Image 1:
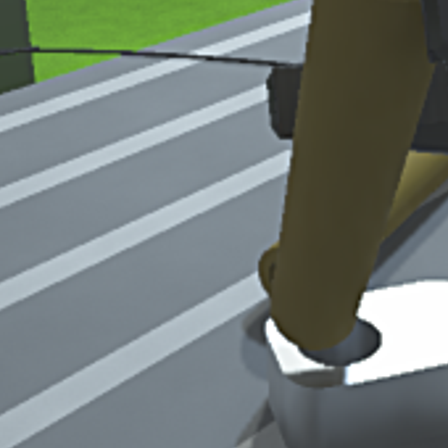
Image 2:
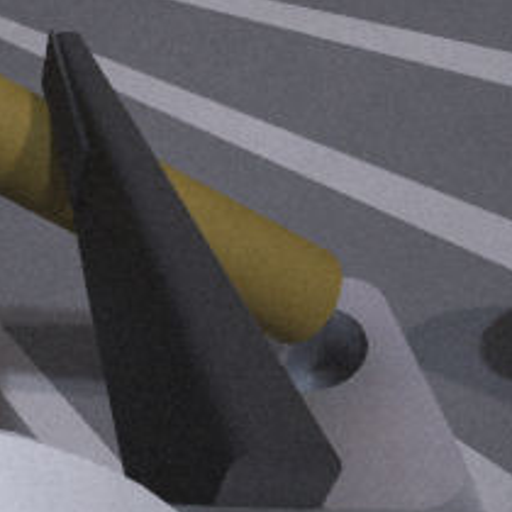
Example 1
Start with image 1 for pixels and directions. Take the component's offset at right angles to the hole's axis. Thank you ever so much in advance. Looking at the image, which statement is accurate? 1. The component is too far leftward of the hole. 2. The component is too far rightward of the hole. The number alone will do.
1
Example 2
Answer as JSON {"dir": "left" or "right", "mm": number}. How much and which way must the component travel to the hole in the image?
{"dir": "right", "mm": 6}
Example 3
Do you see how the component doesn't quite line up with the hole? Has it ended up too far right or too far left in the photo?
It's ended up too far left.
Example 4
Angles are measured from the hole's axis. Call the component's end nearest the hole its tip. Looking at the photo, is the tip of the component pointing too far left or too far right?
It's pointing too far left.
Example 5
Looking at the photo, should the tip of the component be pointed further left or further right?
It should be pointed further right.
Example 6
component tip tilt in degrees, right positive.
-6
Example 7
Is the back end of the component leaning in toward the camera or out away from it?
toward
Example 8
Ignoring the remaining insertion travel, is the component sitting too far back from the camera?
Yes.
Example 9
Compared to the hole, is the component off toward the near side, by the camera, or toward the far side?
Toward the far side, 1 mm.
